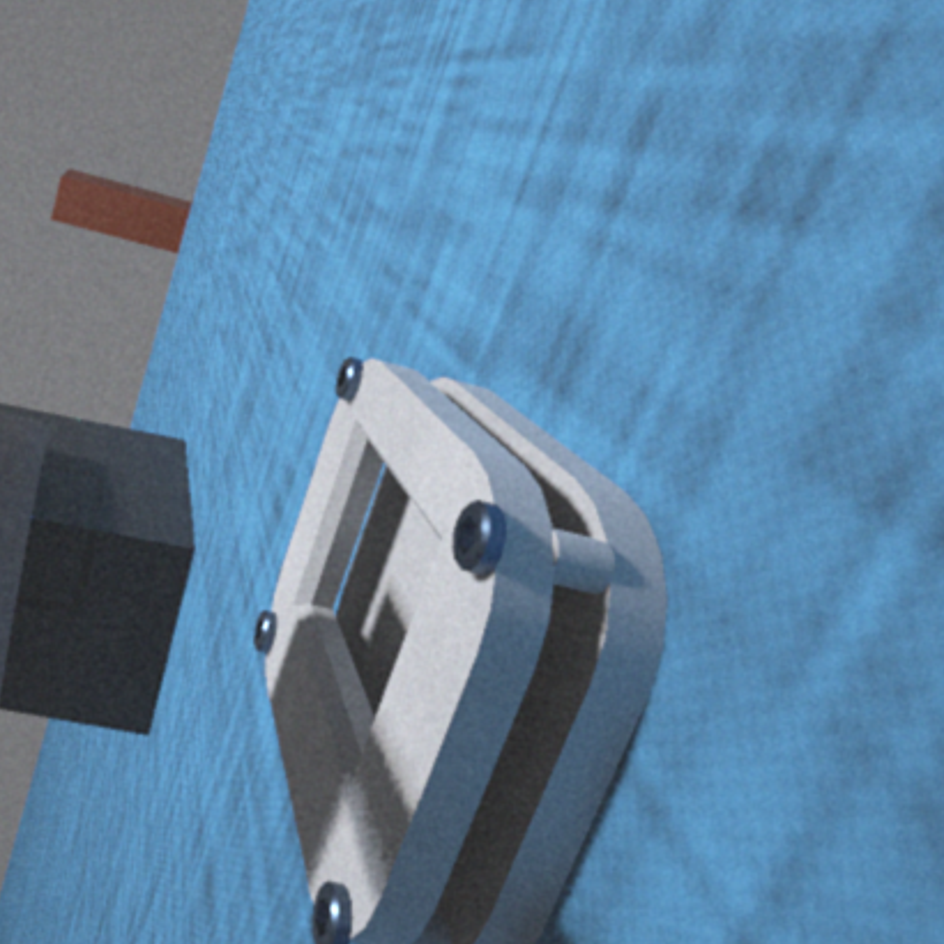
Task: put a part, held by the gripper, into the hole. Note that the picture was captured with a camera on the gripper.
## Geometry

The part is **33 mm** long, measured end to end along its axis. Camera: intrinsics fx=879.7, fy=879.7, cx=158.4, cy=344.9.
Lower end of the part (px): [169, 571]
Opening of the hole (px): [352, 578]
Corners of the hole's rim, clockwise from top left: [354, 434], [430, 546], [349, 763], [298, 601]
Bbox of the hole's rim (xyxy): [298, 434, 430, 763]
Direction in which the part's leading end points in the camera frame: [0.98, 0.20, 0.06]
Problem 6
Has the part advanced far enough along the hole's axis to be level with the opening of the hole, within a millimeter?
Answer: No
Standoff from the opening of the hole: 0.0233 m
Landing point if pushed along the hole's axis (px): [338, 612]
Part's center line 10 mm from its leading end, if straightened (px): [95, 553]
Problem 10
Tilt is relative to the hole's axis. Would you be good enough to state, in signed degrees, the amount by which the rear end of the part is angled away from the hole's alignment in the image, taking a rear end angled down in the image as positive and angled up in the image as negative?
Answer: +2.8°
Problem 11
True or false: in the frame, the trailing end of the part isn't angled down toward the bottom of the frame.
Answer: False
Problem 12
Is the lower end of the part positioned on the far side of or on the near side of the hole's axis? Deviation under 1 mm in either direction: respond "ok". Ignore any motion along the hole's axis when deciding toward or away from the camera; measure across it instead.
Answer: Far side
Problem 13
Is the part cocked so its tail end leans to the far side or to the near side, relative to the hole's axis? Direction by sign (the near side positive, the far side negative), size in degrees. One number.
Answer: -1.3
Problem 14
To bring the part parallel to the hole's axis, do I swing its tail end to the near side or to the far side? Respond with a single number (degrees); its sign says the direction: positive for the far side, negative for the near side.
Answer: -1.3
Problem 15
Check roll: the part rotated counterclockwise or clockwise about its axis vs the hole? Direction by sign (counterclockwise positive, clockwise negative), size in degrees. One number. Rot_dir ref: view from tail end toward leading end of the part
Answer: -1.8
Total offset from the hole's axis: 0.0055 m
